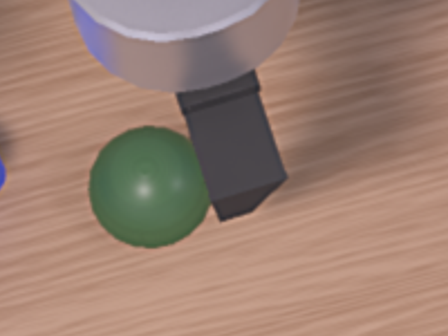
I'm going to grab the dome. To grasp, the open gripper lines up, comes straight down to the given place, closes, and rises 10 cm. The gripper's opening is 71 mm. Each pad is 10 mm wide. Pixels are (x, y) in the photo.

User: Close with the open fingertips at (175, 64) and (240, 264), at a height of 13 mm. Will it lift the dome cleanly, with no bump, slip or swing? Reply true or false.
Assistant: false
